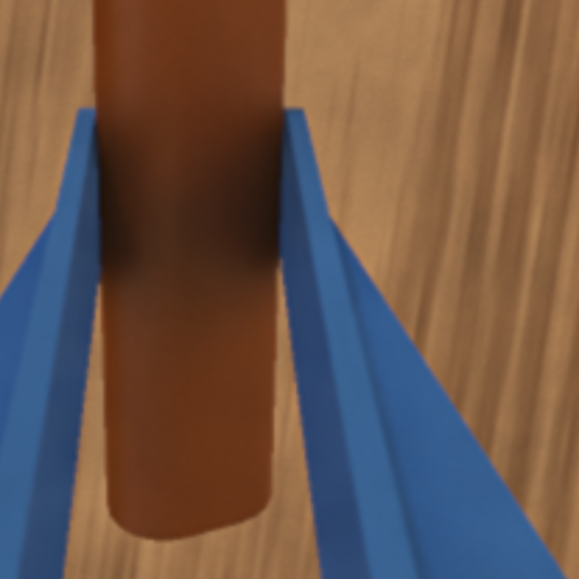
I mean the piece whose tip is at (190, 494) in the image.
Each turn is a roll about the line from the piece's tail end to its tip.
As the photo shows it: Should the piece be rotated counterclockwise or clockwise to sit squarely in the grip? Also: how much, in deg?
Clockwise, 22°
